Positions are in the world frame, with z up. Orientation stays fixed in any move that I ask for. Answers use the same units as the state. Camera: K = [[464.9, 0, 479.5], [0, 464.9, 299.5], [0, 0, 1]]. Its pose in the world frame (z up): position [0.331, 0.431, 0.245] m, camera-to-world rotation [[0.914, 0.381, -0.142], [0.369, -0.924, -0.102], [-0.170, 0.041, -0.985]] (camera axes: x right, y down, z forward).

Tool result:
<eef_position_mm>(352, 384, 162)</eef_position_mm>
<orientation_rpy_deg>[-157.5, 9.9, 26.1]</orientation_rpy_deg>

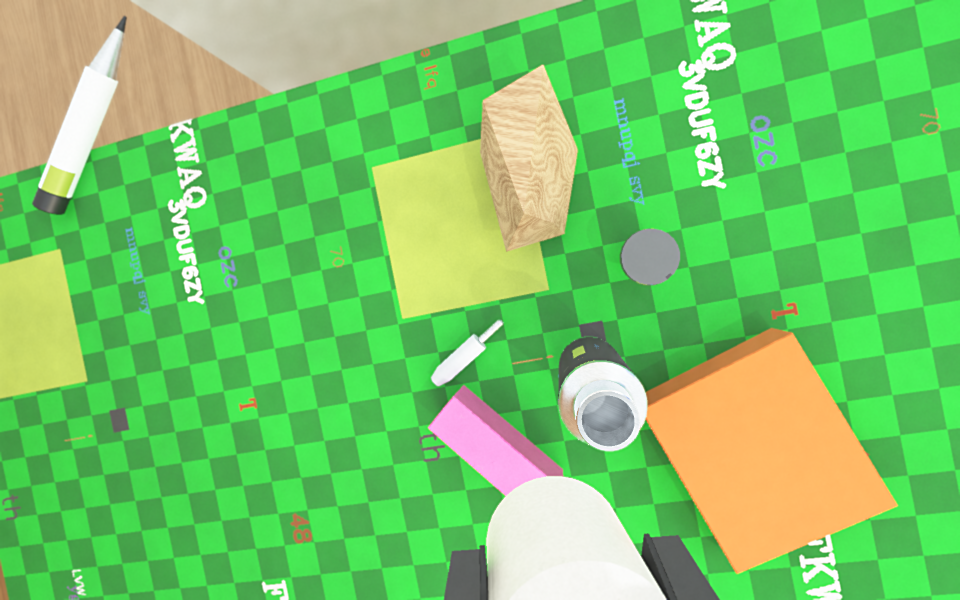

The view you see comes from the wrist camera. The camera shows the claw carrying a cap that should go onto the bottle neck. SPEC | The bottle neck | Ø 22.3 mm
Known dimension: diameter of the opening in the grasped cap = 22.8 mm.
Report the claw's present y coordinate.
384 mm
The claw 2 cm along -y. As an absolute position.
(352, 364, 162)
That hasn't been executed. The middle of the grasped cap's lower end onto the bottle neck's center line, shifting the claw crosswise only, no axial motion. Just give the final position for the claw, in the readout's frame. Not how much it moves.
(367, 394, 162)
